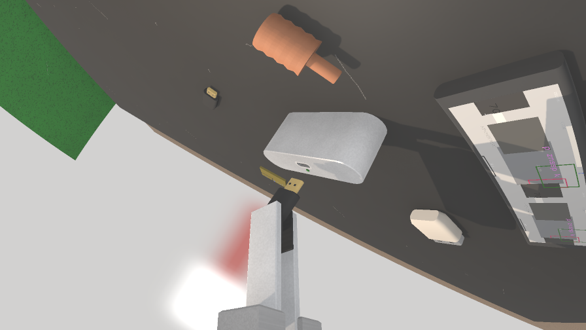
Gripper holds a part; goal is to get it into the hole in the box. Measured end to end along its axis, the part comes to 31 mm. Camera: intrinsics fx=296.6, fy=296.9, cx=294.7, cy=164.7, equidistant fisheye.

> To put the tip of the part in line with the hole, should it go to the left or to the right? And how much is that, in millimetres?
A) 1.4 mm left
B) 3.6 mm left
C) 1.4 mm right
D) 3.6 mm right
A
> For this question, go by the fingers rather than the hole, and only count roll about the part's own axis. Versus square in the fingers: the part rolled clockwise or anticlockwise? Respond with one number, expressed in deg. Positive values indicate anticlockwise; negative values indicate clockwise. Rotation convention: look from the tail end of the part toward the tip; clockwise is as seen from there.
0
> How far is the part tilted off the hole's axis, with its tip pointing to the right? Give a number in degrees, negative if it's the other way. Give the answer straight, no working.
3
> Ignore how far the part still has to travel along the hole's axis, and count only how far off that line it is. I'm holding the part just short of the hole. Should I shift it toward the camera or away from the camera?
I should shift it away from the camera.
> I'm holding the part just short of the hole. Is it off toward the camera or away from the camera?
It's off toward the camera.
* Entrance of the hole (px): [303, 165]
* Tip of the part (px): [297, 180]
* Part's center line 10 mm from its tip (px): [286, 197]
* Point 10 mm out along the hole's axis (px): [293, 181]
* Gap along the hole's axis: 11.3 mm
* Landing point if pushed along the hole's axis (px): [309, 160]
